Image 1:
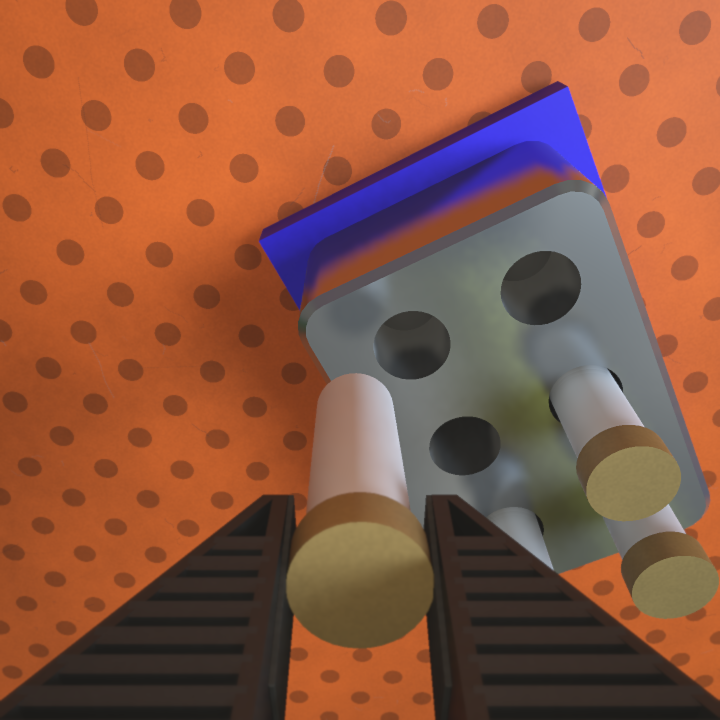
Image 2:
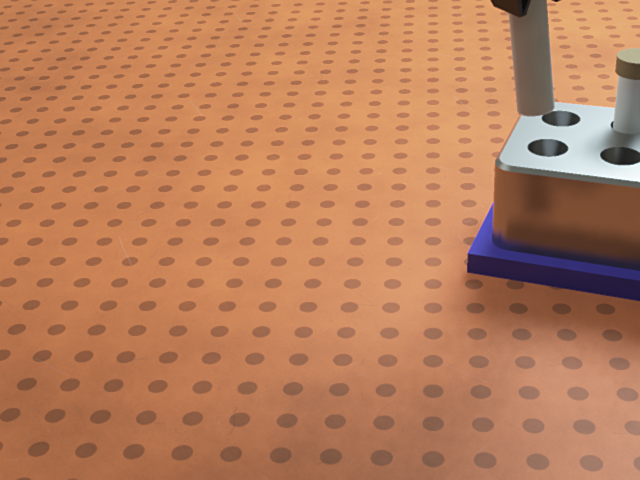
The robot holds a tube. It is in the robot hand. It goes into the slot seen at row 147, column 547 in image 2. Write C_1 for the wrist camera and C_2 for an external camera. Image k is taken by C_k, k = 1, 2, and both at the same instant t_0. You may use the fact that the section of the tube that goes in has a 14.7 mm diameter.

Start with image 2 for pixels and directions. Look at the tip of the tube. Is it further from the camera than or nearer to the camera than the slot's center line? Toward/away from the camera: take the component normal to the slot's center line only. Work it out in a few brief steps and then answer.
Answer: Image 2: tip at [536, 111], slot at [547, 147]
Image 1: tip at [355, 407], slot at [412, 346]
Let g be the gap along the axis, d the offset away from image 2's camera, and s the offset to the right in image 2
s ≈ -5.6 mm
In image 2 it looks 14.3 mm out along the axis: 0.9 g + 0.44 d = 14.3
In image 1 it looks -12.7 mm across the axis (right is positive): 0.89 d + 0.45 s = -12.7
Solving: g = 21.5 mm, d = -11.4 mm
Answer: nearer
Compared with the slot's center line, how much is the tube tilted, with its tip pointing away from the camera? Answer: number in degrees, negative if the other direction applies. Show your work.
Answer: Tip at [536, 111]
30 mm back along its center line: [529, 36]
If it were straight, that would be at [540, 38]
The difference has a component of 3.0 px further from the camera
At about 0.92 px/mm, that's 3.0 / 0.92 = 3.3 mm
Its rear end leans asin(3.3 / 30) = 6° that way, so its tip points nearer to the camera
Answer: -6
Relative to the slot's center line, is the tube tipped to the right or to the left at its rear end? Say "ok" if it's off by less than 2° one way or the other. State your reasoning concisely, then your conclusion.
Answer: Tip at [536, 111]
30 mm back along its center line: [529, 36]
If it were straight, that would be at [540, 38]
The difference has a component of 10.6 px to the left
At about 2.67 px/mm, that's 10.6 / 2.67 = 4.0 mm
Its rear end leans asin(4.0 / 30) = 8° that way, so its tip points to the right
Answer: left
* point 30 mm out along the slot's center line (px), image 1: [423, 421]
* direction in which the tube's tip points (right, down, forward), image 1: [-0.02, -0.31, 0.95]
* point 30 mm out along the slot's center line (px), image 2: [552, 80]
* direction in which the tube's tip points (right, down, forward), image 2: [0.17, 0.90, 0.40]
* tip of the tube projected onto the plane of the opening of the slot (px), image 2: [533, 159]
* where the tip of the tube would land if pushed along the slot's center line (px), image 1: [354, 355]
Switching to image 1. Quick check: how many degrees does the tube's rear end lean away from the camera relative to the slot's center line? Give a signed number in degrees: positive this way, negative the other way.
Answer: -10
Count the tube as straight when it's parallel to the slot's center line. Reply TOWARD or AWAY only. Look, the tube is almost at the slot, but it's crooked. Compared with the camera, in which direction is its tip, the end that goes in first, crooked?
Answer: AWAY
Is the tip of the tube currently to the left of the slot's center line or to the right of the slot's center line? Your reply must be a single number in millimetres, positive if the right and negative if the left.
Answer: -12.6
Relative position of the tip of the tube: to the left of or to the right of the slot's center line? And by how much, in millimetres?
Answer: left, 12.6 mm
